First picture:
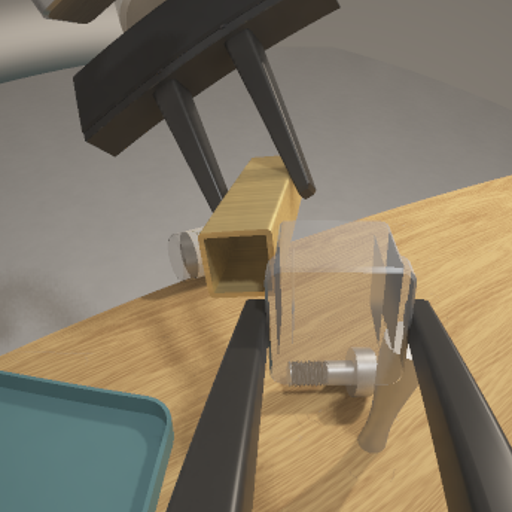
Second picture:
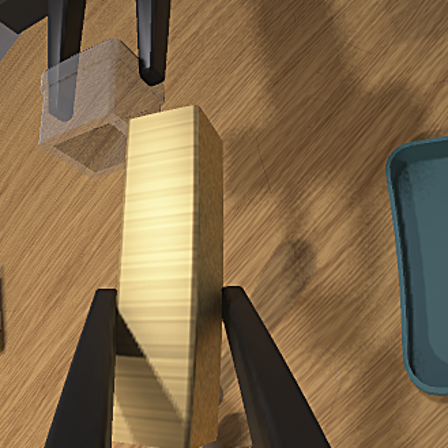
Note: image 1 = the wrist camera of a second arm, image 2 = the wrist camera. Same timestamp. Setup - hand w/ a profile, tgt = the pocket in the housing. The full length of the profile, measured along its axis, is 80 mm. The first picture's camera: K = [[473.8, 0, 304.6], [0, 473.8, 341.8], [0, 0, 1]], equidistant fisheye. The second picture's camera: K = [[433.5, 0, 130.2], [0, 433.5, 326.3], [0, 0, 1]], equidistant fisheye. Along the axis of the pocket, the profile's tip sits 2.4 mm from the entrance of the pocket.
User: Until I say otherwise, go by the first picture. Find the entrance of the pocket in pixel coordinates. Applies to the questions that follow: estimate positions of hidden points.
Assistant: x=333, y=269
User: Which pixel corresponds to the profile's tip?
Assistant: x=238, y=265
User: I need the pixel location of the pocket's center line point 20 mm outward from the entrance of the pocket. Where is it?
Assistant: x=329, y=238
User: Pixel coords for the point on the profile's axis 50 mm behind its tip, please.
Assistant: x=265, y=202
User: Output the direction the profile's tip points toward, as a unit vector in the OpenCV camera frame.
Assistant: [-0.07, 0.59, -0.80]
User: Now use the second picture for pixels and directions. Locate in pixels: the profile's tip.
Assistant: x=176, y=131
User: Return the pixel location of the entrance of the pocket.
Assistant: x=101, y=149
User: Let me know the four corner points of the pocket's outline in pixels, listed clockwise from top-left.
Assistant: x=52, y=146, x=109, y=122, x=148, y=154, x=94, y=172
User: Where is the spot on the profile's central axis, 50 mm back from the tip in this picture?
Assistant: x=171, y=315
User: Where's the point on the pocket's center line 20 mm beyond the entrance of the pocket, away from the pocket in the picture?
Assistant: x=100, y=209
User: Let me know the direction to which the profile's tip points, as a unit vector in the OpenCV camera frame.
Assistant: [0.05, -0.99, 0.10]
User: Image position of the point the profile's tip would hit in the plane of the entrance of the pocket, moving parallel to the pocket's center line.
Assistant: x=176, y=123
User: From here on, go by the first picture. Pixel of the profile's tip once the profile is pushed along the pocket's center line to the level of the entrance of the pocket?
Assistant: x=237, y=269
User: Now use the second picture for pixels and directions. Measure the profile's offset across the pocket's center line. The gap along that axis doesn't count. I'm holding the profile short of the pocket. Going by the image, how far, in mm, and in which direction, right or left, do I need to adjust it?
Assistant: 21.2 mm, left
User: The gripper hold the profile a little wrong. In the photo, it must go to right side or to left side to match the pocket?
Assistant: Left side
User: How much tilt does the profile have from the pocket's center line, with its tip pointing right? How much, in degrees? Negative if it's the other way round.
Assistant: 3
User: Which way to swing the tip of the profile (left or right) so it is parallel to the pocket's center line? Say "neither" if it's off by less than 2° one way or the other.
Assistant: left
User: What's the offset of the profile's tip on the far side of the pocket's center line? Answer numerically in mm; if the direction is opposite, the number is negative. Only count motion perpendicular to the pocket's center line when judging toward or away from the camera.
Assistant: -13.5
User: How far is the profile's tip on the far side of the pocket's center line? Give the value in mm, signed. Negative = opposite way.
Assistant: -13.5
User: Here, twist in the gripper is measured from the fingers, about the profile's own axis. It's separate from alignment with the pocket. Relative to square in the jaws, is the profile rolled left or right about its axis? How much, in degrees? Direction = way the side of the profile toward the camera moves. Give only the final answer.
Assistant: left, 27°
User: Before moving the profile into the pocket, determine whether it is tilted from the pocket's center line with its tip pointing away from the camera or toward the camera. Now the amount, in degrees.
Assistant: toward, 2°
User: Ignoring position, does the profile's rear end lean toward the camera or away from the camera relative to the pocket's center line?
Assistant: away
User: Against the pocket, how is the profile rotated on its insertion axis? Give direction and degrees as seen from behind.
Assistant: Clockwise 4°
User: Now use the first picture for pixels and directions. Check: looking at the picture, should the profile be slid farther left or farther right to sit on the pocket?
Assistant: Farther right
